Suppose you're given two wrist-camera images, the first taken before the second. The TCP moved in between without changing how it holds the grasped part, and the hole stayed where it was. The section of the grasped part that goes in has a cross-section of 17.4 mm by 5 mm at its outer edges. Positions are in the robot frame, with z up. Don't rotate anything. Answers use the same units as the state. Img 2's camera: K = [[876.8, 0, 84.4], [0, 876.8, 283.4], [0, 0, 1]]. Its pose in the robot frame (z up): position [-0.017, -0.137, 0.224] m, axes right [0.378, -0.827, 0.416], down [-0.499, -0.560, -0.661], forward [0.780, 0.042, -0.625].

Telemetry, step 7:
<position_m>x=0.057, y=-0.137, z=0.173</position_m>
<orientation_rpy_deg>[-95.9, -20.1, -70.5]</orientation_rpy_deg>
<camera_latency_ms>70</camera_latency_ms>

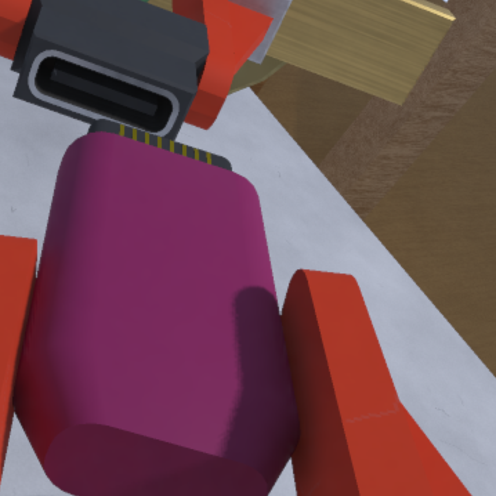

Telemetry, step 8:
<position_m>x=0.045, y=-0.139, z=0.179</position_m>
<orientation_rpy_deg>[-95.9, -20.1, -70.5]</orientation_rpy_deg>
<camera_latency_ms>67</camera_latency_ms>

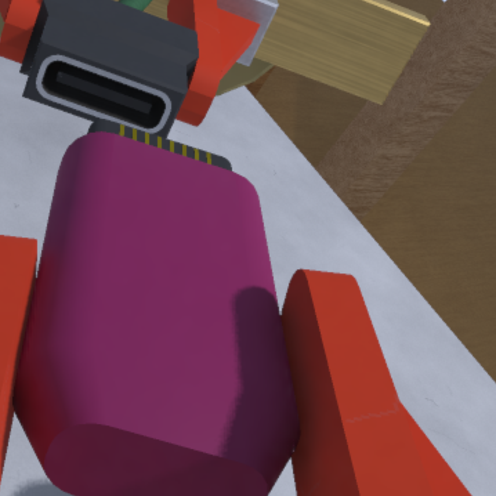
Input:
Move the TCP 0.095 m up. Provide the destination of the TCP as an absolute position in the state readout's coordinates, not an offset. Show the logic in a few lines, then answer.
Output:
Now at x=0.045, y=-0.139, z=0.179
Move by x=0.000, y=0.000, z=0.095
x: 0.045 + 0.000 = 0.045
y: -0.139 + 0.000 = -0.139
z: 0.179 + 0.095 = 0.274
Answer: x=0.045, y=-0.139, z=0.274

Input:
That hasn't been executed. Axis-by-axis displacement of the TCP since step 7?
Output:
x=-0.012, y=-0.002, z=0.006
